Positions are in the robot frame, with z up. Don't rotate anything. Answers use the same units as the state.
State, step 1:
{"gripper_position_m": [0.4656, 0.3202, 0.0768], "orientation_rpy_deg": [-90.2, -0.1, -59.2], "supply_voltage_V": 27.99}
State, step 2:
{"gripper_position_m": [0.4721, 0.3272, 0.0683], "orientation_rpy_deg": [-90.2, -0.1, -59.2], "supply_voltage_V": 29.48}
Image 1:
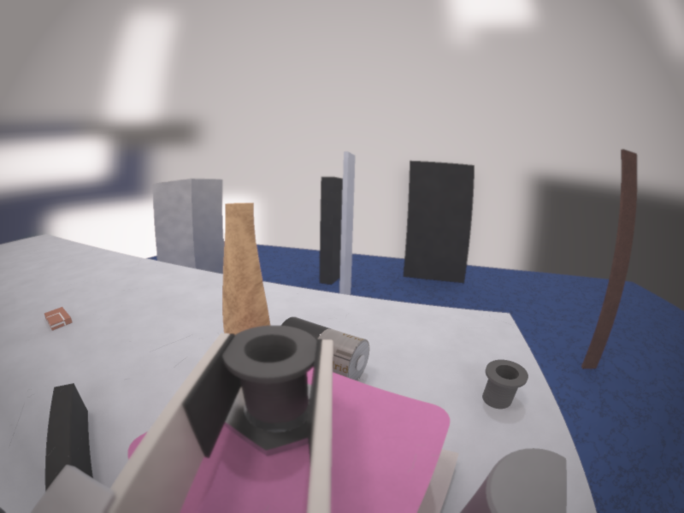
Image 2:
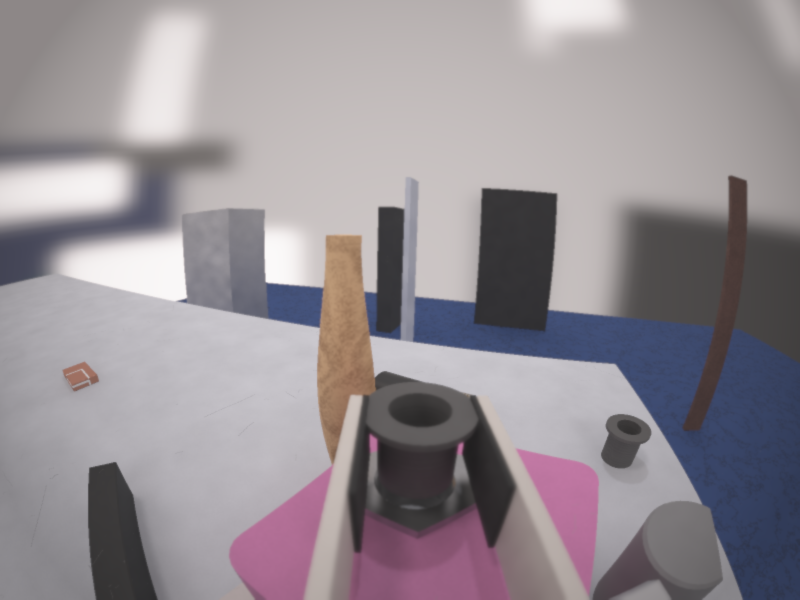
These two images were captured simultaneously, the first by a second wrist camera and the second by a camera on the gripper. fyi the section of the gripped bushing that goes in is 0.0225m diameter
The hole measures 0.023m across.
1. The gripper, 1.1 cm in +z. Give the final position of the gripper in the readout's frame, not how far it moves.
[0.4721, 0.3272, 0.0793]
